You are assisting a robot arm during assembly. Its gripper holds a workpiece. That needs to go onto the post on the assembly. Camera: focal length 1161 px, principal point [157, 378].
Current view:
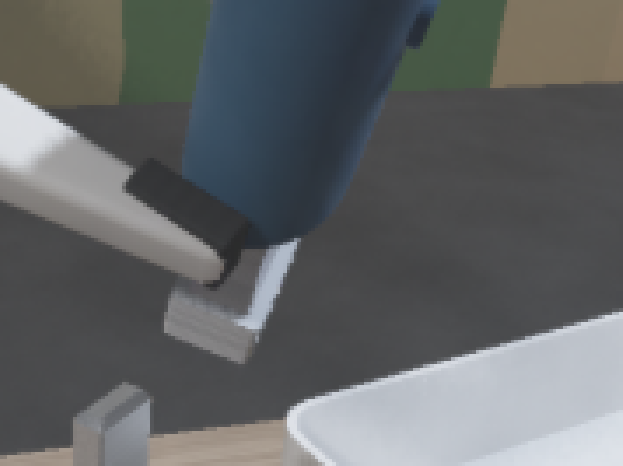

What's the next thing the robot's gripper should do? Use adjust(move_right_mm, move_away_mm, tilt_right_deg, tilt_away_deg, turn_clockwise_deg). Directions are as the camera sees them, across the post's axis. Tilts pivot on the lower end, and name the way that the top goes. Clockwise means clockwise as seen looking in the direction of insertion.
adjust(-18.1, -7.8, -5, 31, 14)

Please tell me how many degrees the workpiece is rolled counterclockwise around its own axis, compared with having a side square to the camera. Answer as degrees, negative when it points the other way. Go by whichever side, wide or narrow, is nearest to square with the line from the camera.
-6

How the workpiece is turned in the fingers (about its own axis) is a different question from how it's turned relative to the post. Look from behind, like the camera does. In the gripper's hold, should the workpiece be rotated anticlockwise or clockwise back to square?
It should be rotated clockwise by 12 degrees.

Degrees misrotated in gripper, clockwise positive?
-12°

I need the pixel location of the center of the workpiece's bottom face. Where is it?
[228, 294]

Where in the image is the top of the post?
[113, 400]

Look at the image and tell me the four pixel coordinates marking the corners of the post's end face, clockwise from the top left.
[80, 411], [124, 380], [144, 388], [101, 420]

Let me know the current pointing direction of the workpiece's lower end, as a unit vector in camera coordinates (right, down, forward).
[-0.10, 0.46, 0.88]

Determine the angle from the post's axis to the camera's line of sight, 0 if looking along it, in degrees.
58

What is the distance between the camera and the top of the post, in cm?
19.5 cm

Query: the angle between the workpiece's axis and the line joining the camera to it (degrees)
33

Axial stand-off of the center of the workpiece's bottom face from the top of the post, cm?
1.70 cm

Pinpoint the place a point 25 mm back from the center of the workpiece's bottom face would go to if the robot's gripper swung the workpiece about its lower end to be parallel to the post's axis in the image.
[241, 150]

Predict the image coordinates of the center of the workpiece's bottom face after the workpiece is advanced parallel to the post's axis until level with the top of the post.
[220, 382]

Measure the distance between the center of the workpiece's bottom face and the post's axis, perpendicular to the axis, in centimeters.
1.97
